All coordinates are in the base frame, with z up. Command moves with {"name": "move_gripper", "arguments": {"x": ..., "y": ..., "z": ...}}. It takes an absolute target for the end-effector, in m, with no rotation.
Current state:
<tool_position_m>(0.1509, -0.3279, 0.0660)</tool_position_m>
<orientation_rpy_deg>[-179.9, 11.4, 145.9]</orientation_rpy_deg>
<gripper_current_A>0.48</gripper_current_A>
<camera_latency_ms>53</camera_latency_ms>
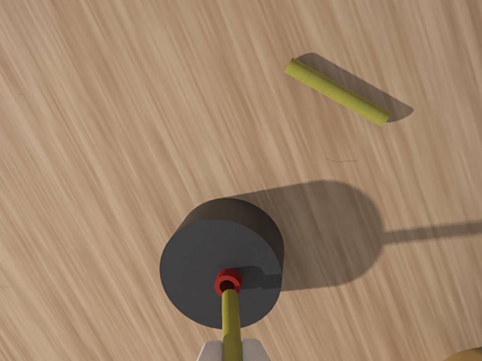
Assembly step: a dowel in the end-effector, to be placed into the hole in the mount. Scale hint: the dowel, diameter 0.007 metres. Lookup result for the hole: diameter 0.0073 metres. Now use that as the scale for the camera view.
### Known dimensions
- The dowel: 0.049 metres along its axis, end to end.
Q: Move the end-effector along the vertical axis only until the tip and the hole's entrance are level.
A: {"name": "move_gripper", "arguments": {"x": 0.1509, "y": -0.3279, "z": 0.0640}}

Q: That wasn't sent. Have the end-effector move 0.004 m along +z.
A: {"name": "move_gripper", "arguments": {"x": 0.1509, "y": -0.3279, "z": 0.0700}}
